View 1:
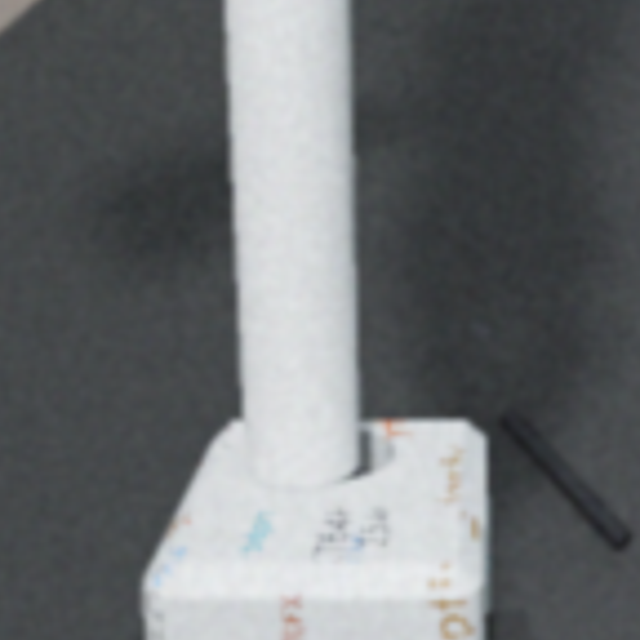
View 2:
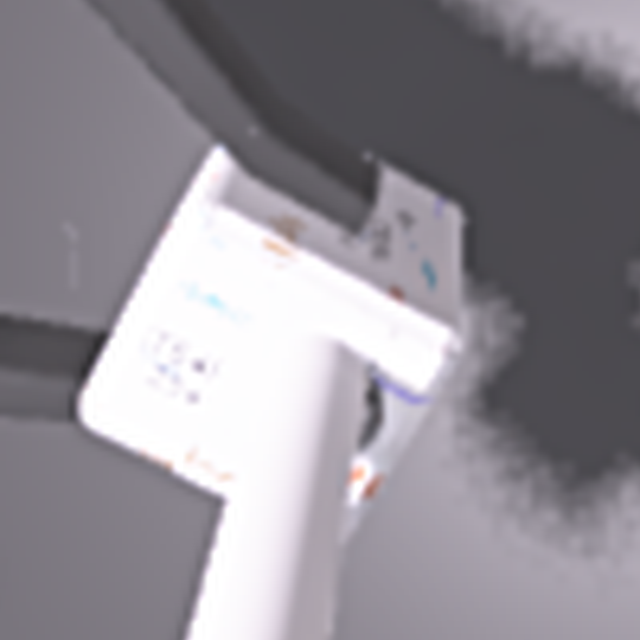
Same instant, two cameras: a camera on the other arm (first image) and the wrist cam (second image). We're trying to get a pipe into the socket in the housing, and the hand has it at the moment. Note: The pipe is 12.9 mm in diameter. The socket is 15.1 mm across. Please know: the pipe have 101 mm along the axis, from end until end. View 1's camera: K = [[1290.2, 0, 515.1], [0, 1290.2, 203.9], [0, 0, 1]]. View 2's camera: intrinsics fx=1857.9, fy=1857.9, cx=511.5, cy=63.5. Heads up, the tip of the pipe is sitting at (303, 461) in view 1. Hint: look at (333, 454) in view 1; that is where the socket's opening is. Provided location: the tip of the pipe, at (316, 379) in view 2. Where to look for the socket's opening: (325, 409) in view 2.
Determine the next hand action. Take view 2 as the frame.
Move the pipe 1.8 mm right and 4.0 mm away from the camera. Then guide it straight in.
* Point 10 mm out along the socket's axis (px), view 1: (330, 376)
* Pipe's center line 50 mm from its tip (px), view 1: (289, 35)
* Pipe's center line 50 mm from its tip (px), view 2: (274, 579)
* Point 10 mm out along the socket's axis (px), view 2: (319, 442)
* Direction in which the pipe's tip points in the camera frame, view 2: [-0.02, -0.24, 0.97]
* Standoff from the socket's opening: 0.5 mm
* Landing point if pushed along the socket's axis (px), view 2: (317, 378)
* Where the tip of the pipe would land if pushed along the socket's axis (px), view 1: (303, 465)
